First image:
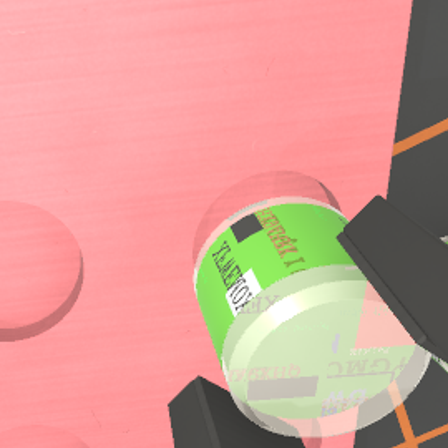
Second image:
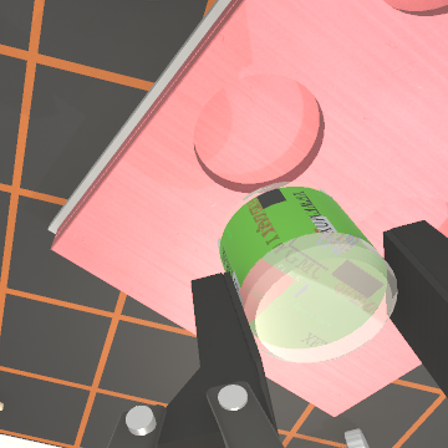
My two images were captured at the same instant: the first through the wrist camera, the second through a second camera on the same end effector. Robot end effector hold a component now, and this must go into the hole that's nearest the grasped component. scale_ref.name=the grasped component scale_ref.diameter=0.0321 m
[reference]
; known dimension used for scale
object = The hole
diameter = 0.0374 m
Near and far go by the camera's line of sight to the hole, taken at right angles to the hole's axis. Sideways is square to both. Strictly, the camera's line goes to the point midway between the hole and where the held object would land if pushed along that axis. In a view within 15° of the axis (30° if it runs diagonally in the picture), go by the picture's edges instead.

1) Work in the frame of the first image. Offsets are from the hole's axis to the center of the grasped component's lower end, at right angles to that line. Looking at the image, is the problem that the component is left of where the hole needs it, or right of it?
It's left of it.

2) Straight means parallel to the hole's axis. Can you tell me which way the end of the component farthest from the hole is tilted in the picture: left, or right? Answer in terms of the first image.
Left

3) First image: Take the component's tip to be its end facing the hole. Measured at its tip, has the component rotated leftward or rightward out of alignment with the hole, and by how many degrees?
Rightward, 7°

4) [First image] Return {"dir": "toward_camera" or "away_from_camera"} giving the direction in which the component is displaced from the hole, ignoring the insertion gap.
{"dir": "toward_camera"}

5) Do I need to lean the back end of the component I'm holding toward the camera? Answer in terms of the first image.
Yes.

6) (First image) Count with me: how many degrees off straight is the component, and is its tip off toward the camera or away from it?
2 degrees, toward the camera.
